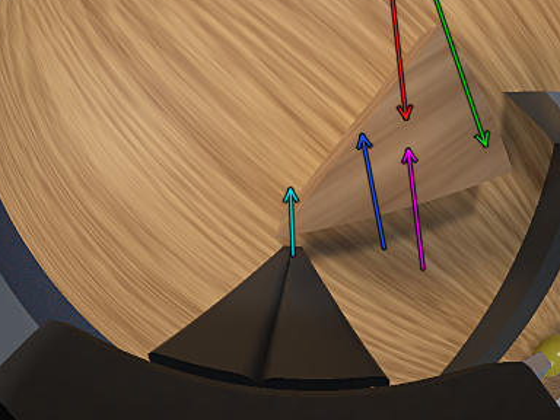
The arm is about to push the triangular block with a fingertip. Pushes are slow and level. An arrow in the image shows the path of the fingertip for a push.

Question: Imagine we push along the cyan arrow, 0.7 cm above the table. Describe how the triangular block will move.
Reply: It slides, and turns clockwise by about 20° (seen from above).
